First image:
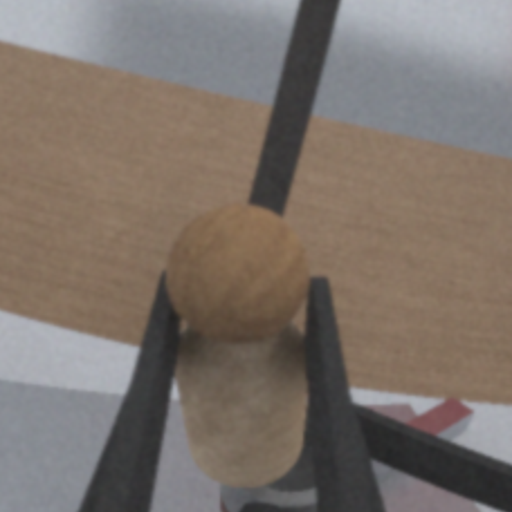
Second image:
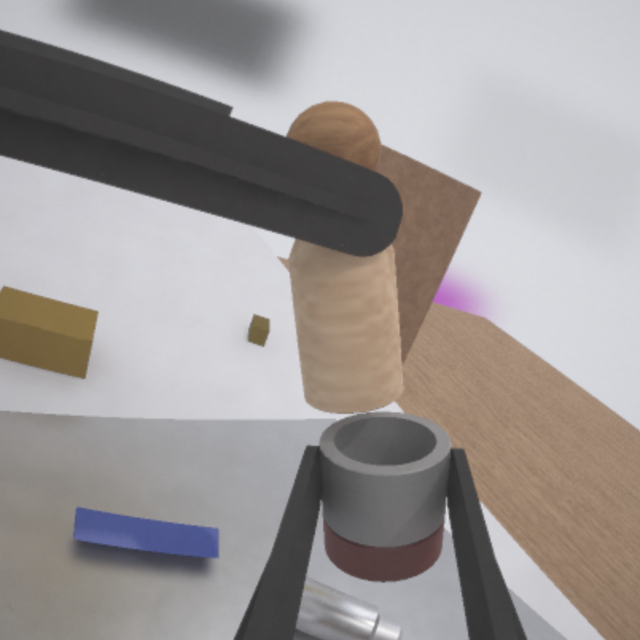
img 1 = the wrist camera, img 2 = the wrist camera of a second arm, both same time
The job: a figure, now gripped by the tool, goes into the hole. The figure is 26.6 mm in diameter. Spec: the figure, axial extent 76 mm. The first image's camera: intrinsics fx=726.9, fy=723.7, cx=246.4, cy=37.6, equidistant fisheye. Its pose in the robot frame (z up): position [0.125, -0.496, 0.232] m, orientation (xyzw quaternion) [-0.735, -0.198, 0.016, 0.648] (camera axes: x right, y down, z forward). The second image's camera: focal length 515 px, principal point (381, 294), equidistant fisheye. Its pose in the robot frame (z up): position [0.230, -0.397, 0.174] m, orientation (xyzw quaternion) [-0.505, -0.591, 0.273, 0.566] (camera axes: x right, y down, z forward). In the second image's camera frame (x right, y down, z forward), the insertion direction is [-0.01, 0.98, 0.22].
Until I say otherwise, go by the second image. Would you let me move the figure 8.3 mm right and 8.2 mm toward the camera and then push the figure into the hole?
No. Swing the figure's rear end 5° right, pivoting on its leading end. Then make that move, and guide it straight in.
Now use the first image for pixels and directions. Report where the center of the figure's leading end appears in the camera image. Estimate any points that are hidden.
(245, 438)
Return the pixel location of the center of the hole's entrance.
(290, 445)
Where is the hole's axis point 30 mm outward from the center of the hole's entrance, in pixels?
(300, 380)
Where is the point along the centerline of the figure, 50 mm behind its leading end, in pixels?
(239, 320)
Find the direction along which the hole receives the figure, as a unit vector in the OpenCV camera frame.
[-0.03, 0.88, 0.48]
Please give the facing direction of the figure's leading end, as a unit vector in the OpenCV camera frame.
[0.02, 0.84, 0.54]
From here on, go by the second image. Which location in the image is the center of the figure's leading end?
(353, 393)
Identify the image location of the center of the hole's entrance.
(385, 439)
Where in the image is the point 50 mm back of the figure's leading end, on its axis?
(337, 204)
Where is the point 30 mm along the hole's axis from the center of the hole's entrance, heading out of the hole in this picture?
(387, 329)
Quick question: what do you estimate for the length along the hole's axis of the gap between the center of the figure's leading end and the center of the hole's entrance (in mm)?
9.5 mm
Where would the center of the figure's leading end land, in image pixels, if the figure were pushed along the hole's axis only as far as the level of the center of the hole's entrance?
(354, 424)
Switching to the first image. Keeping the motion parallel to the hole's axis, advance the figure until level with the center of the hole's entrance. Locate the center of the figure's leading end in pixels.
(244, 456)
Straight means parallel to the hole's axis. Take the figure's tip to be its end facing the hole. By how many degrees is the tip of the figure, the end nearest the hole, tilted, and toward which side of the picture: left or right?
2° to the right
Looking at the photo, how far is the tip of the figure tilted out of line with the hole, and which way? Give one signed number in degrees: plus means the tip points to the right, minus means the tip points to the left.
2°
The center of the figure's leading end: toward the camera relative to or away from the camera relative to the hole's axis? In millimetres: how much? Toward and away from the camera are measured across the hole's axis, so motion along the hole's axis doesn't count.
Toward, 4.4 mm
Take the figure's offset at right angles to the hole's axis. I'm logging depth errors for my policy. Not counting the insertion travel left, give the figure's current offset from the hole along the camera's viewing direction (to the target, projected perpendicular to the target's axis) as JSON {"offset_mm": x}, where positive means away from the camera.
{"offset_mm": -4.4}
